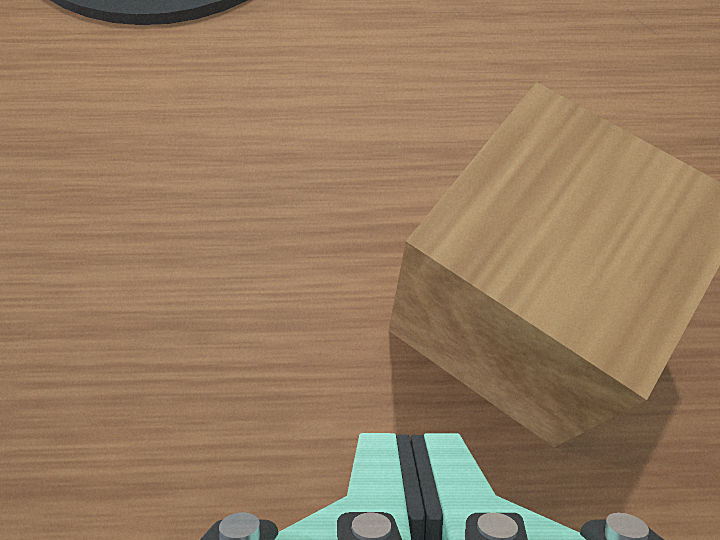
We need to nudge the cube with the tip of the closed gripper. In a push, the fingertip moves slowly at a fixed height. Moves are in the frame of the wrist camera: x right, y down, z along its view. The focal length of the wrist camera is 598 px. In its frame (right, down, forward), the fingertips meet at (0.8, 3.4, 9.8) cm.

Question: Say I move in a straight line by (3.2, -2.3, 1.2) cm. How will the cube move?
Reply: It slides, and turns counterclockwise by about 30° (seen from above).

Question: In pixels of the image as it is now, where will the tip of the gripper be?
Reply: (580, 326)

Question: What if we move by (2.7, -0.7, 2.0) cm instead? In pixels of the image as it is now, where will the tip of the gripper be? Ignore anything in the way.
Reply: (537, 406)

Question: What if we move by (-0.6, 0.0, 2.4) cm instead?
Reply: (366, 434)

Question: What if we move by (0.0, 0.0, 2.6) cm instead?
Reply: (398, 431)
